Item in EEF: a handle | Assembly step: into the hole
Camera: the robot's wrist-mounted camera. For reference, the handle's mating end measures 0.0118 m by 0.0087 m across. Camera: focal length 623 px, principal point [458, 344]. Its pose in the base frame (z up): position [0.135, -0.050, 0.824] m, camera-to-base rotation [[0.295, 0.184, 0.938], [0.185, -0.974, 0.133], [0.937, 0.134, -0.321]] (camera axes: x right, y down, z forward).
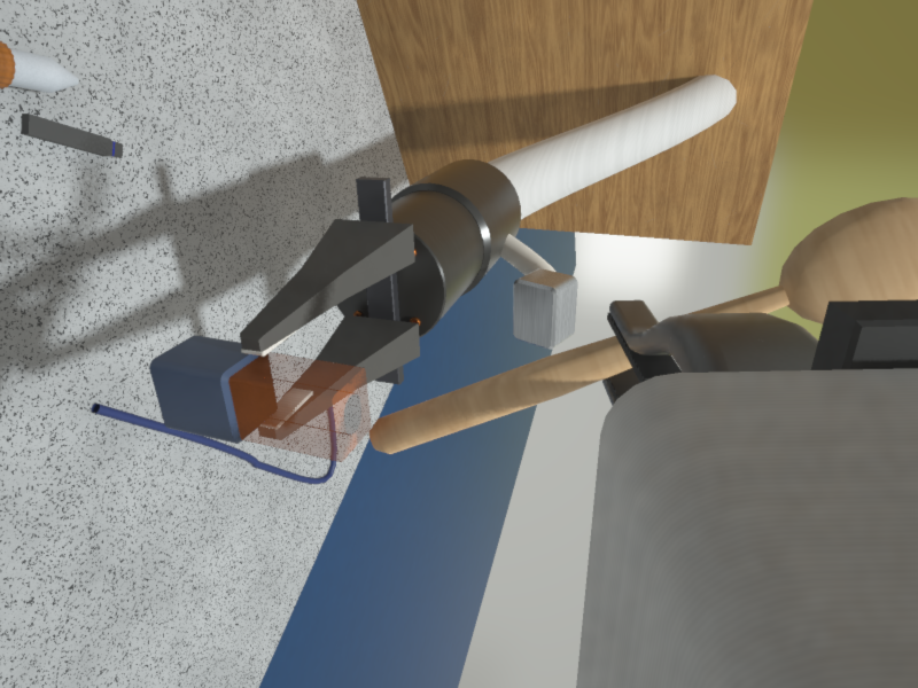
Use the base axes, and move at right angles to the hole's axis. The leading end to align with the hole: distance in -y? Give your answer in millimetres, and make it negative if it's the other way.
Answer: -6.5
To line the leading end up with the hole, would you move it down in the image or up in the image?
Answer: up
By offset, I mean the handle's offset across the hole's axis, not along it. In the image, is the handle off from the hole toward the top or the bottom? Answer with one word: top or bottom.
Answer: bottom
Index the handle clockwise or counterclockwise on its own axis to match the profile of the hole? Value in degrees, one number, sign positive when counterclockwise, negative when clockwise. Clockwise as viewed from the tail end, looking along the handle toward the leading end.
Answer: 17
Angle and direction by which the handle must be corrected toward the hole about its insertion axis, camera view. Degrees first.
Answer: 17° counterclockwise
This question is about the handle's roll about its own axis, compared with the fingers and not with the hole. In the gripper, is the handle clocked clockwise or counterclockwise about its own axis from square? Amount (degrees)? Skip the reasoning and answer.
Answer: 20° clockwise
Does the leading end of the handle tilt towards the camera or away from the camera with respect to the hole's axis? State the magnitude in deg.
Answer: 8° away
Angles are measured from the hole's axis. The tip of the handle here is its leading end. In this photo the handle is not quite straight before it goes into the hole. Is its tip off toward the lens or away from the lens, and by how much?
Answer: Away from the lens, 8°
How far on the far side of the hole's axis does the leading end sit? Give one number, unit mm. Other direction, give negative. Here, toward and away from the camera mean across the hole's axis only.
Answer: 8.4
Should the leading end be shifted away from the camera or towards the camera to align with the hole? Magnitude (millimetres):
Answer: 8.4 mm towards
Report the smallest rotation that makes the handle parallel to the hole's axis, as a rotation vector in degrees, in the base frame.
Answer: [27, 7, 0]
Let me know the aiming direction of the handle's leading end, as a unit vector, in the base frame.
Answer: [0.12, -0.45, -0.88]
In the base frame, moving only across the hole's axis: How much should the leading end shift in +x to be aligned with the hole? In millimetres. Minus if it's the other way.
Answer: -8.2
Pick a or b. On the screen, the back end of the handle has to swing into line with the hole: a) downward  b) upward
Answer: a
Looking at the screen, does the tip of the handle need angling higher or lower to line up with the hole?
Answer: Higher
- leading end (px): [374, 439]
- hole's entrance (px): [353, 414]
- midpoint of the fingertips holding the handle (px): [621, 341]
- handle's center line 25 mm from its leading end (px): [444, 415]
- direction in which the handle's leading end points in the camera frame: [-0.88, 0.35, 0.33]
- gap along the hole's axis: 5.1 mm
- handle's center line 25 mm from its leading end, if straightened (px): [449, 455]
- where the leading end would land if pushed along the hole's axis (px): [360, 436]
